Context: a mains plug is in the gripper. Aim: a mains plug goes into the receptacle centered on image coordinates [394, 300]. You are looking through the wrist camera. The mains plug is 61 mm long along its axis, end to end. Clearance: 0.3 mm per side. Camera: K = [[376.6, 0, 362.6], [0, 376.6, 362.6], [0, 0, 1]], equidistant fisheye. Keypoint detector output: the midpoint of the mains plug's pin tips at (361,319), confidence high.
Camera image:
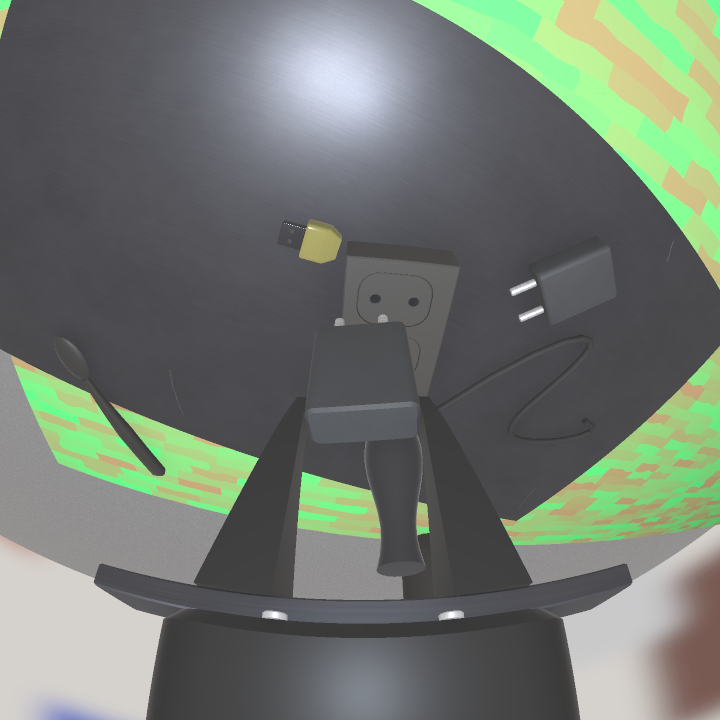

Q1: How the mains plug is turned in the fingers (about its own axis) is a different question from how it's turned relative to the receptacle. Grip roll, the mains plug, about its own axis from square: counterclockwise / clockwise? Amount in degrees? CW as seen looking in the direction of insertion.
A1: counterclockwise, 5 degrees

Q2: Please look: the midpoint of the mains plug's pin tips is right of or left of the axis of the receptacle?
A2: left

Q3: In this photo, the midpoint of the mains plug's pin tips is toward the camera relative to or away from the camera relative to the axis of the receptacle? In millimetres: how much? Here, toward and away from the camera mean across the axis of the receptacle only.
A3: toward, 3.5 mm

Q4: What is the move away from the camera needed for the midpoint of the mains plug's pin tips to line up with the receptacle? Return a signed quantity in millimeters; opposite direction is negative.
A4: +3.5

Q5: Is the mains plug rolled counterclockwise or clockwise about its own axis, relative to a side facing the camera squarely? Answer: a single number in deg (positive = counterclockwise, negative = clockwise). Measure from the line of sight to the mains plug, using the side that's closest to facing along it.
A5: +4

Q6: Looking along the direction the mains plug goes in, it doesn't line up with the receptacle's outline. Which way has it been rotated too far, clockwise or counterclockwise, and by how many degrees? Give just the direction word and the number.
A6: counterclockwise 10

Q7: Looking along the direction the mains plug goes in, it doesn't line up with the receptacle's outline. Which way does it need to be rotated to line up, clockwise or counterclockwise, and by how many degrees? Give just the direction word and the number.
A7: clockwise 10

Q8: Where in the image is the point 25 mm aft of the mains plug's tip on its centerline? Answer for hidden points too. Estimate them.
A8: (362,354)

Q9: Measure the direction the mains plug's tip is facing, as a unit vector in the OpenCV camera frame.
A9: [-0.02, -0.64, 0.77]

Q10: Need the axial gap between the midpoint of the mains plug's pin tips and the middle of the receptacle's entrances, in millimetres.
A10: 19.9 mm

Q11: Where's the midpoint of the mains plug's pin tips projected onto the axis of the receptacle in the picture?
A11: (398,323)

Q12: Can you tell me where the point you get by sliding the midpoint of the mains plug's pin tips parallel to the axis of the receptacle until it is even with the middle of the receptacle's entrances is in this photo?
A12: (361,297)
